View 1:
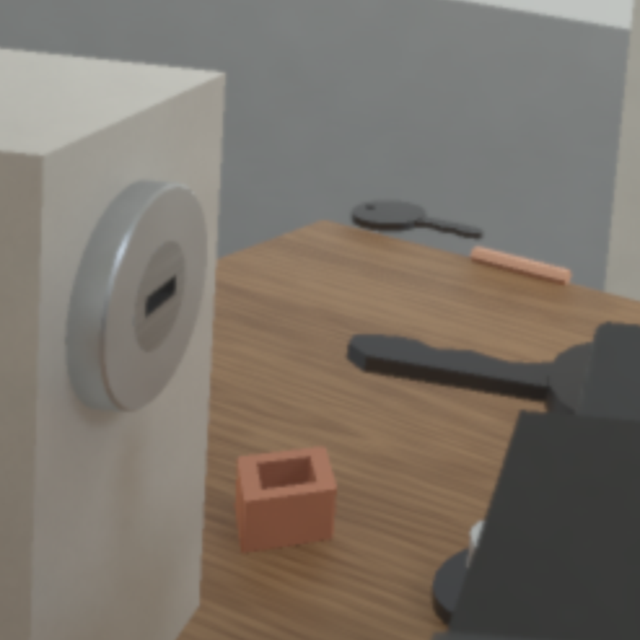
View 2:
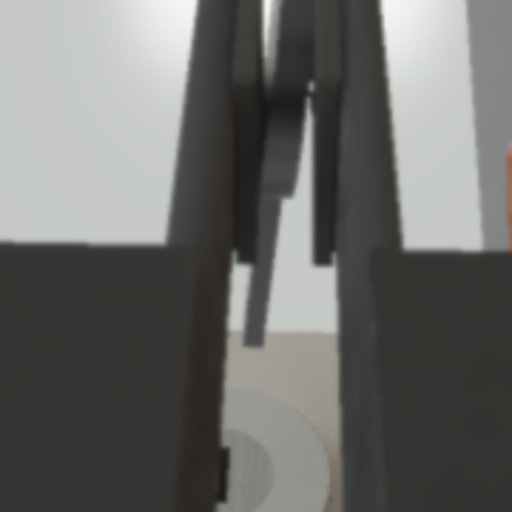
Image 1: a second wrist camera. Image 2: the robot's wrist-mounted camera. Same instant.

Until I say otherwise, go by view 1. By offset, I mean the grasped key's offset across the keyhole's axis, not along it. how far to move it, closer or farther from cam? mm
closer, 2 mm
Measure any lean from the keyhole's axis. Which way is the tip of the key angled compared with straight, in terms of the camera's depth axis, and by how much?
Toward the camera, 3°
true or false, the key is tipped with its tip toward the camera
true
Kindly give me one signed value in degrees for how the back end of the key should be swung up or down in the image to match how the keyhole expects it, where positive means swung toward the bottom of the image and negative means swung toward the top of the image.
-4°
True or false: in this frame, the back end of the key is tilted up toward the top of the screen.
False
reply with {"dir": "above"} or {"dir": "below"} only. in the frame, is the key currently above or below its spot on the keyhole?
{"dir": "below"}
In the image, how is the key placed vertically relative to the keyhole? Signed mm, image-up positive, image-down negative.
-4 mm
